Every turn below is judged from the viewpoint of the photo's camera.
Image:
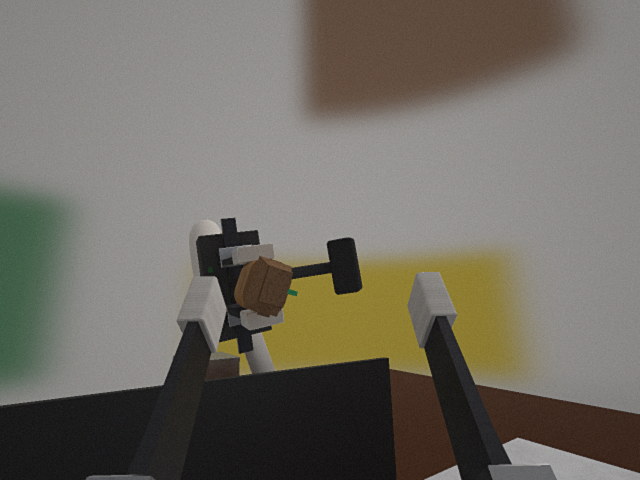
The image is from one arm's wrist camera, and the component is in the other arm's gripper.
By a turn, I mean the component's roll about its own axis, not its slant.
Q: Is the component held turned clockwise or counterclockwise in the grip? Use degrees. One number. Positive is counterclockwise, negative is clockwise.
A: -26

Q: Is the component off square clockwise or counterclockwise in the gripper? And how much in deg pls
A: 26° clockwise
